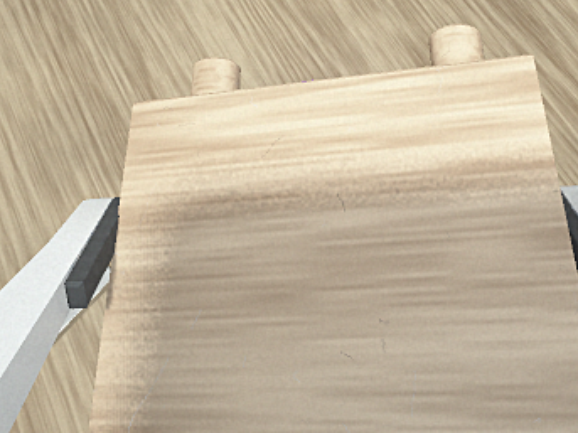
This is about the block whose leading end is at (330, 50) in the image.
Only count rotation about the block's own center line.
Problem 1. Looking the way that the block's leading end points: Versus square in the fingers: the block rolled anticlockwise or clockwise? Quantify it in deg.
13° anticlockwise

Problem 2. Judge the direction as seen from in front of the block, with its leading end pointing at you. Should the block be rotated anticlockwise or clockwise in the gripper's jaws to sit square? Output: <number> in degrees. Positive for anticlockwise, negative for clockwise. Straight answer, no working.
13

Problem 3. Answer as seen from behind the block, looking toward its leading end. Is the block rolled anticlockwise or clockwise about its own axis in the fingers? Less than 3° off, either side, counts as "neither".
anticlockwise

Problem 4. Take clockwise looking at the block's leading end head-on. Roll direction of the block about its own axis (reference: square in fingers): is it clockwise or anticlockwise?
clockwise
